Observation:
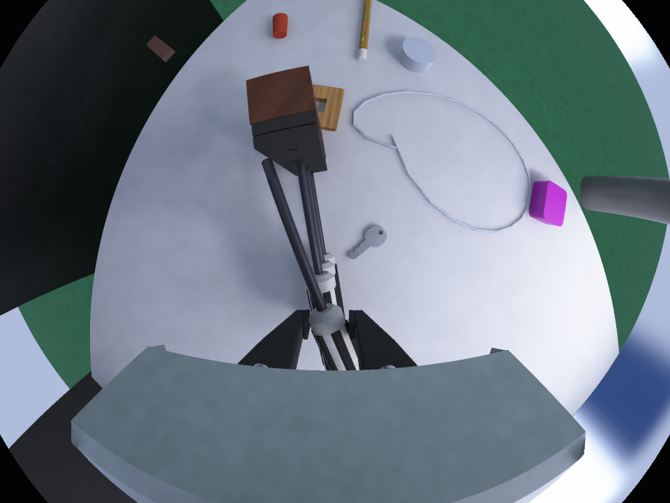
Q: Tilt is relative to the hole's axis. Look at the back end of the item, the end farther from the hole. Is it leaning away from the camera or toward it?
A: Toward it
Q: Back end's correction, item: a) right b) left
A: b
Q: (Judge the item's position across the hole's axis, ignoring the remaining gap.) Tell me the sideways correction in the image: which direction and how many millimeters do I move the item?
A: Right, 12.6 mm
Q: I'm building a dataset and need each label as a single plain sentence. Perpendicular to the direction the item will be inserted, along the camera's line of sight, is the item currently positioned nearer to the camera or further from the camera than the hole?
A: It is positioned nearer to the camera.
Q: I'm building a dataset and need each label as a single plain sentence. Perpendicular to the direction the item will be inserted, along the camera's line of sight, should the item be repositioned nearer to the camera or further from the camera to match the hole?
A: It should be repositioned further from the camera.
